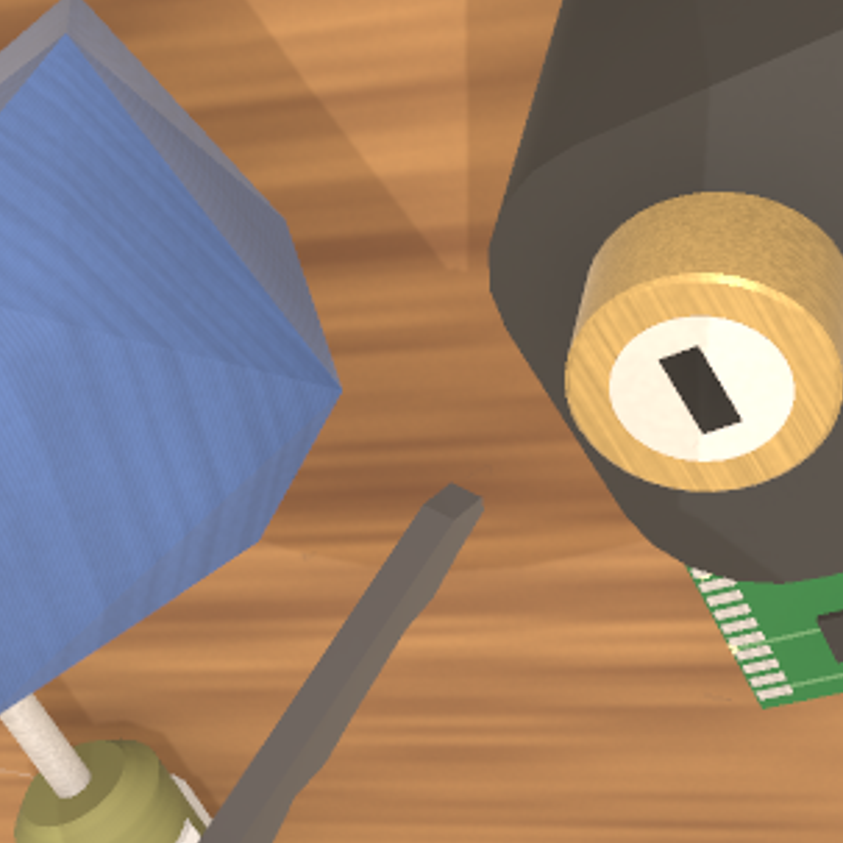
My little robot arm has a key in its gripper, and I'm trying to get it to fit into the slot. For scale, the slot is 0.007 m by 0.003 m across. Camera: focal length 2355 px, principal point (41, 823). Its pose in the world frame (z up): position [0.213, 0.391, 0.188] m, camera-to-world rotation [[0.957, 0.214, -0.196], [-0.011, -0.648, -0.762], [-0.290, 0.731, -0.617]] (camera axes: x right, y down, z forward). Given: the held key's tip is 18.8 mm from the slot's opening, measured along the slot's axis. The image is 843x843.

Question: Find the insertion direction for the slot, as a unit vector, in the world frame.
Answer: [0.00, 0.00, -1.00]

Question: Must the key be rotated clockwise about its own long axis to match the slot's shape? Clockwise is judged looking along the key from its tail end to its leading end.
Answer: No

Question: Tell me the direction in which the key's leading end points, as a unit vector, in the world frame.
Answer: [0.33, 0.41, -0.85]

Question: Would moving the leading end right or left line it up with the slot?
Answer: Right

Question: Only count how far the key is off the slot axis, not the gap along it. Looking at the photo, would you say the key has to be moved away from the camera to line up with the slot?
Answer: Yes

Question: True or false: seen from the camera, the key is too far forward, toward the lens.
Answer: True

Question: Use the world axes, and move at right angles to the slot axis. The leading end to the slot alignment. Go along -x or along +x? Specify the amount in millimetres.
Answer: +x, 13.1 mm

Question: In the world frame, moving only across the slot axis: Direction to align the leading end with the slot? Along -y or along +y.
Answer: -y

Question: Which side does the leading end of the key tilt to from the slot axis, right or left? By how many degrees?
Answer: Right, 19°

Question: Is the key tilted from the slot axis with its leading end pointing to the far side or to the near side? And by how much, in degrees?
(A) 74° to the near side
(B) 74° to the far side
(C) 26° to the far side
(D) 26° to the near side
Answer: D

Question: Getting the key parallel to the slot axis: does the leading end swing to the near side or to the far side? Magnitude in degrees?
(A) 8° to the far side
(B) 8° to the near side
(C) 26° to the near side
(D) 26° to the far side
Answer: D
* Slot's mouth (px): (700, 390)
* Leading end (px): (467, 496)
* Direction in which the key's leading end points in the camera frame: [0.56, -0.82, 0.15]
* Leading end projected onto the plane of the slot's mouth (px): (516, 318)
